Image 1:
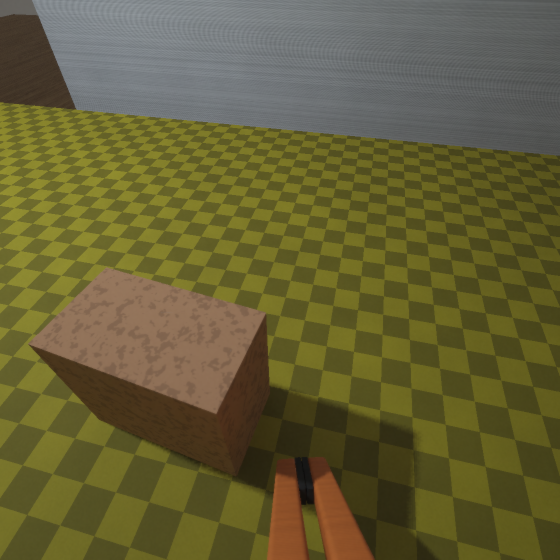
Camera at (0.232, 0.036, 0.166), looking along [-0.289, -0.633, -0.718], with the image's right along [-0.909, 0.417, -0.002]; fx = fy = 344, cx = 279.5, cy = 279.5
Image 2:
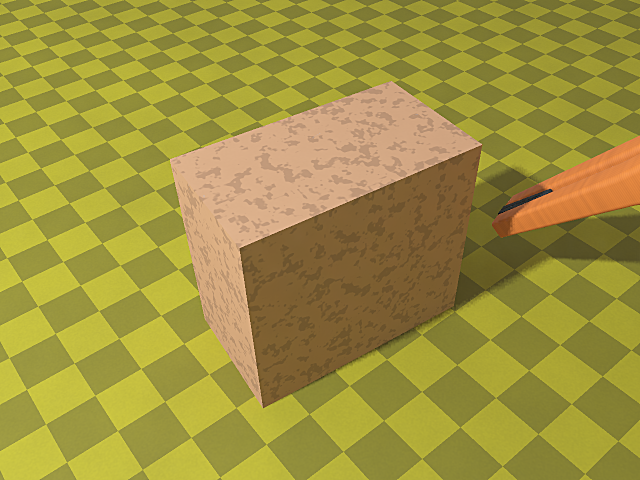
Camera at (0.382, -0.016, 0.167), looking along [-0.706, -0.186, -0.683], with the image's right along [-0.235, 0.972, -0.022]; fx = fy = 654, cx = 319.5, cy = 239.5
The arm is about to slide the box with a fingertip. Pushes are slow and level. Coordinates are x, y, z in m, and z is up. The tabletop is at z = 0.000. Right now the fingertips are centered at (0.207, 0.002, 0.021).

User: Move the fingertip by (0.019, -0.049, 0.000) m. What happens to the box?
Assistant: It slides, and turns counterclockwise by about 10° (seen from above).
